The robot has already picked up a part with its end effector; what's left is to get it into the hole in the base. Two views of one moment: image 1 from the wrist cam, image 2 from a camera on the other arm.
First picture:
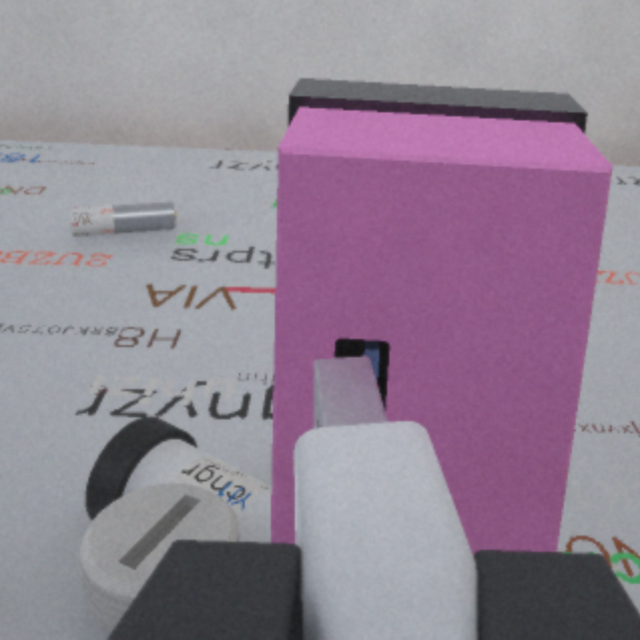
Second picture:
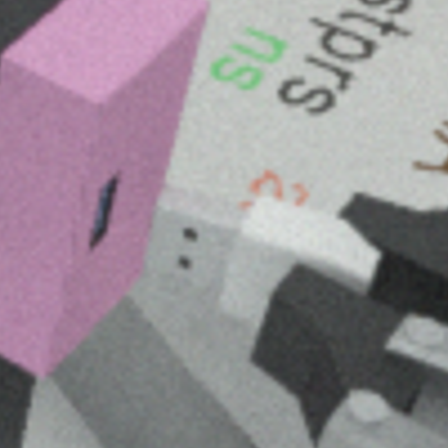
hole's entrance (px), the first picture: [359, 399]
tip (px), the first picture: [341, 422]
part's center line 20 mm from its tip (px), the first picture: [378, 619]
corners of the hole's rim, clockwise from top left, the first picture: [335, 337], [390, 341], [382, 458], [329, 455]
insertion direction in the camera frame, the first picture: [0.03, -0.28, 0.96]
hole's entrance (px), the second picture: [103, 212]
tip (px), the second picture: [154, 225]
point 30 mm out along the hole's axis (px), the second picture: [290, 308]
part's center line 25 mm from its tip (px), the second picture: [329, 282]
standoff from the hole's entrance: 8.4 mm
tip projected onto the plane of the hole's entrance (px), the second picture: [103, 199]
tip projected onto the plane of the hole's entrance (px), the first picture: [347, 368]
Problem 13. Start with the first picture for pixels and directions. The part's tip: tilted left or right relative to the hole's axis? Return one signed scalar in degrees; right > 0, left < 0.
-10
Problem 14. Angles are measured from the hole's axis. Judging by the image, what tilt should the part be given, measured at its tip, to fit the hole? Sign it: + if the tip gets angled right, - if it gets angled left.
10°
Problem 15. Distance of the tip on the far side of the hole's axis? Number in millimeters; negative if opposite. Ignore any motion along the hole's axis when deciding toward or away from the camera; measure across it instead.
-3.2
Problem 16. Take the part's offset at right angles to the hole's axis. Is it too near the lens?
Yes
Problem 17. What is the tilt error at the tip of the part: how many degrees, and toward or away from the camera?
3° away from the camera
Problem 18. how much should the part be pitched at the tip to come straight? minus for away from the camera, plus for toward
+3°
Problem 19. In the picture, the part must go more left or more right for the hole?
More right
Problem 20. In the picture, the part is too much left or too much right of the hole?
Too much left
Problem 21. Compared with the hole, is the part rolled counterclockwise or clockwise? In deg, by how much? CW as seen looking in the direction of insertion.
counterclockwise, 2°
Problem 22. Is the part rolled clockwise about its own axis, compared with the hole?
no
